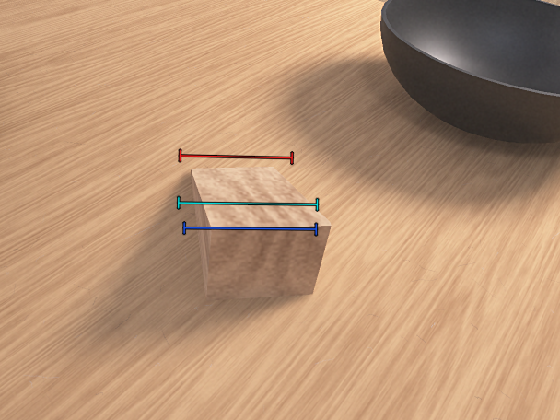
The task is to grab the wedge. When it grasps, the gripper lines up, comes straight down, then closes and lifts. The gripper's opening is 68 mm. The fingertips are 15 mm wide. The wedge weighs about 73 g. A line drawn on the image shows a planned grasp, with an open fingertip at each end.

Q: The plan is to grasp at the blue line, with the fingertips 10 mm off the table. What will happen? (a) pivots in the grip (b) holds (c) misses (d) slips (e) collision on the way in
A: b
